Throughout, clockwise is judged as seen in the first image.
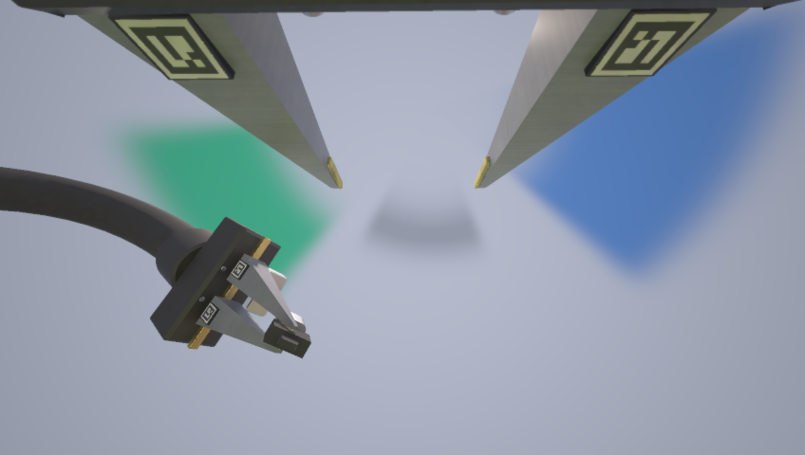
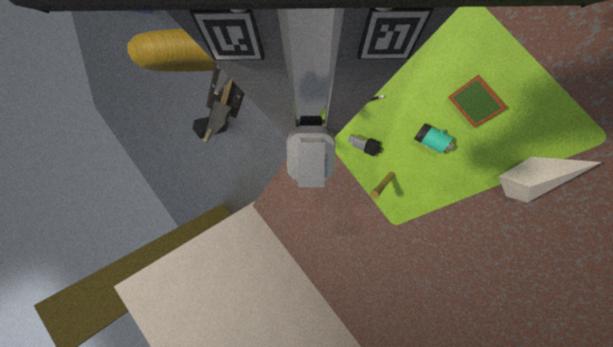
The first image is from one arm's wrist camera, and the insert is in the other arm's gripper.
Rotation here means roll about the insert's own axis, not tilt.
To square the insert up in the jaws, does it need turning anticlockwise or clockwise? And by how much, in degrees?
0°
